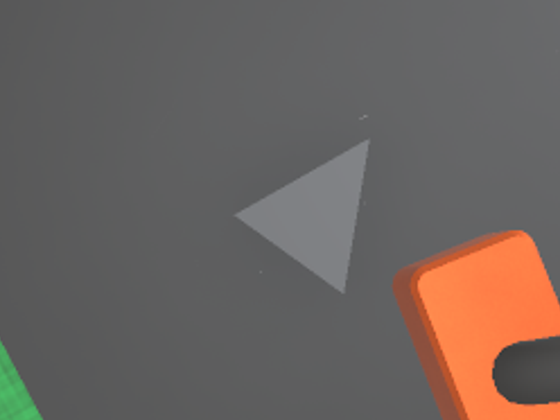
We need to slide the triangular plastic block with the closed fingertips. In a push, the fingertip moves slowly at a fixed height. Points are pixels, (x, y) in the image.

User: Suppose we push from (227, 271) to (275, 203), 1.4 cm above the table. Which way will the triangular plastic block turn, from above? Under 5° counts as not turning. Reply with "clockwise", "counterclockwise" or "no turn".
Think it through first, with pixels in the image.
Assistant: In the image, it goes mostly up.
The center of mass is at (315, 214).
The push's line passes left of the center of mass.
Pushing up, left of the center of mass, turns it clockwise.
Answer: clockwise
